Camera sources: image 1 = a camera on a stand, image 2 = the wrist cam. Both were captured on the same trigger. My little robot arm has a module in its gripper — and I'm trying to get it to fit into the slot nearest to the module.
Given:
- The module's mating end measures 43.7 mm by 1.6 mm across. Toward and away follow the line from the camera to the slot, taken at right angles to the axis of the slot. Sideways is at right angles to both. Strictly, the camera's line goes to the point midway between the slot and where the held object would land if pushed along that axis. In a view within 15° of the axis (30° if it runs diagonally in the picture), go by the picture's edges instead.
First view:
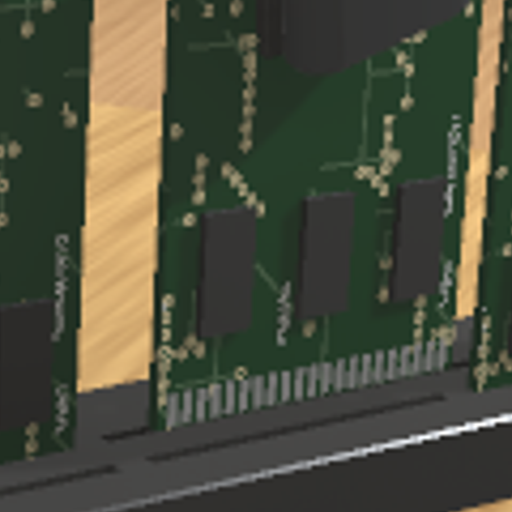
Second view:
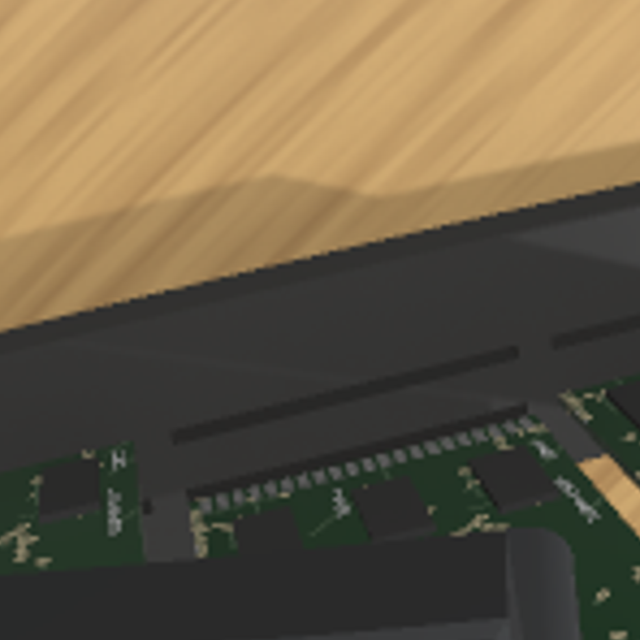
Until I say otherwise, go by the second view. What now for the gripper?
It's lined up and straight, so guide it straight in.
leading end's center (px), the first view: (305, 397)
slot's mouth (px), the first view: (303, 426)
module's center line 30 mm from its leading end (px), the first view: (323, 132)
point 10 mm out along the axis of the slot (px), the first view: (309, 341)
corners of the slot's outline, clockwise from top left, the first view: (143, 457), (438, 393), (449, 398), (154, 463)
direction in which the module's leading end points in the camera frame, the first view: [-0.04, 0.94, 0.34]
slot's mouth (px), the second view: (359, 453)
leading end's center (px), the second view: (364, 463)
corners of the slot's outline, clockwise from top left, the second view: (184, 490), (526, 402), (528, 416), (188, 503)
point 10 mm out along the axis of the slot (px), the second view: (375, 485)
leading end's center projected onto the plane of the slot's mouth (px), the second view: (359, 453)
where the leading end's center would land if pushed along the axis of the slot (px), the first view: (303, 426)
